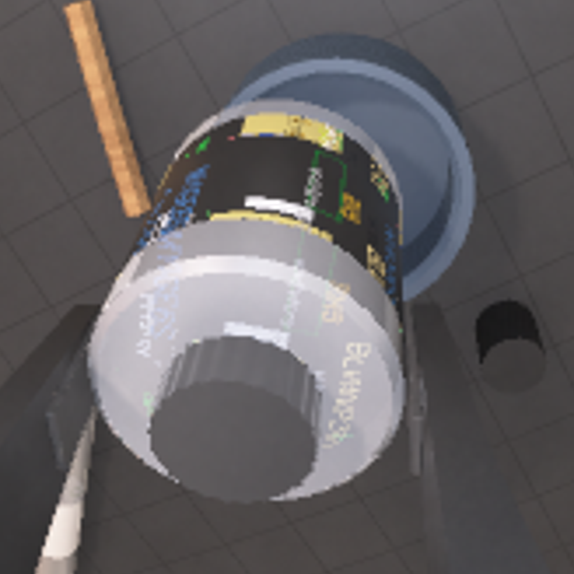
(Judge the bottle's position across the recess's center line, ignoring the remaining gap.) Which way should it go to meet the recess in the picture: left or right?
Right
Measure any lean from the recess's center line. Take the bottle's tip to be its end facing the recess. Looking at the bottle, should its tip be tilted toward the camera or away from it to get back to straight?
away
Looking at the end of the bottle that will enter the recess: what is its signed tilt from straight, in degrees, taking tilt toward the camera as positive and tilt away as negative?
6.5°
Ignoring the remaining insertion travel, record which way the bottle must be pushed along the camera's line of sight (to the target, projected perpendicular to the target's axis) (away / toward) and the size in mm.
Toward, 3.8 mm
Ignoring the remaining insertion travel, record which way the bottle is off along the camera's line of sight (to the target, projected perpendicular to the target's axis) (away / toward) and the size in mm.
Away, 3.8 mm
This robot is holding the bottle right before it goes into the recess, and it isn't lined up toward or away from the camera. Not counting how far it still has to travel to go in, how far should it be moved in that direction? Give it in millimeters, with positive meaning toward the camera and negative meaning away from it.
+3.8 mm
